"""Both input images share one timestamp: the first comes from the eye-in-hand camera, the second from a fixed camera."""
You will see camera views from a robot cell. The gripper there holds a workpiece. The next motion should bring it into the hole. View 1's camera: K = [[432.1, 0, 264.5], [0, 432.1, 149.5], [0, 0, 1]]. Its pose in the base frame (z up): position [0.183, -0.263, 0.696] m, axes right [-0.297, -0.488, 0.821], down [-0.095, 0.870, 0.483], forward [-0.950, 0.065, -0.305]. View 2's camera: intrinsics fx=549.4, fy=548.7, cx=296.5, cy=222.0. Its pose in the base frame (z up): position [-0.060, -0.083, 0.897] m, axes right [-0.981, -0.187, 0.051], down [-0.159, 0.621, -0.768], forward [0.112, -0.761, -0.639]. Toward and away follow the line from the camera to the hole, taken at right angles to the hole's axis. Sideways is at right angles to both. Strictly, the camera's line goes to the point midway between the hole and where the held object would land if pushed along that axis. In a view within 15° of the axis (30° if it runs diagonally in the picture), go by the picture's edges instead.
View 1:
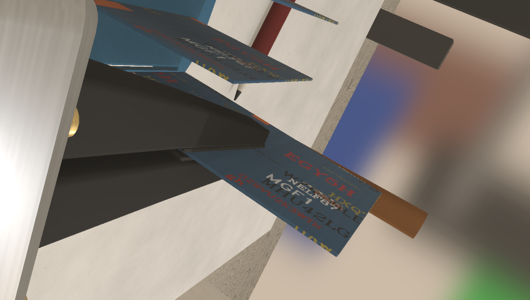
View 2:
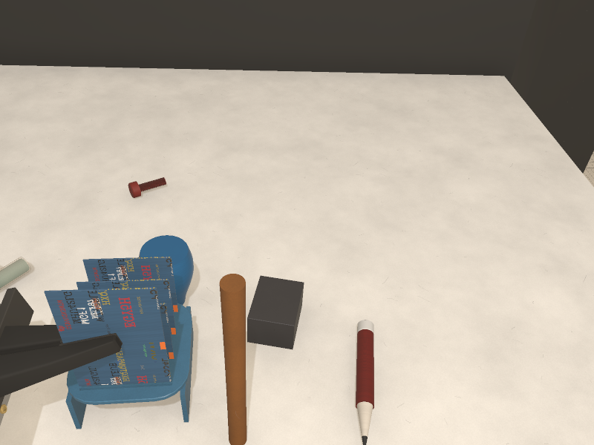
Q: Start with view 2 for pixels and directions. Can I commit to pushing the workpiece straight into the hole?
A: Not yet. Tilt the workpiece's back end 2° farther from the camera, pivoting on its tip. Then guide it straight in.
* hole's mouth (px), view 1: [128, 67]
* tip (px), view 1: [136, 72]
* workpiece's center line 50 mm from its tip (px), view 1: [258, 150]
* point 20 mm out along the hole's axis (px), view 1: [174, 94]
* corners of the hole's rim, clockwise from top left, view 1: [61, 63], [177, 66], [176, 70], [59, 69]
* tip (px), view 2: [125, 383]
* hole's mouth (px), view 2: [126, 386]
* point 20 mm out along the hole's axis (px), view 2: [121, 367]
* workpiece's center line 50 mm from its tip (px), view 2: [112, 333]
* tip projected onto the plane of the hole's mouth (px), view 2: [126, 386]
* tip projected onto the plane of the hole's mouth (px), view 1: [128, 68]
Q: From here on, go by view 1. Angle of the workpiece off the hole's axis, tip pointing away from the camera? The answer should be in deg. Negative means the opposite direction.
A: -1
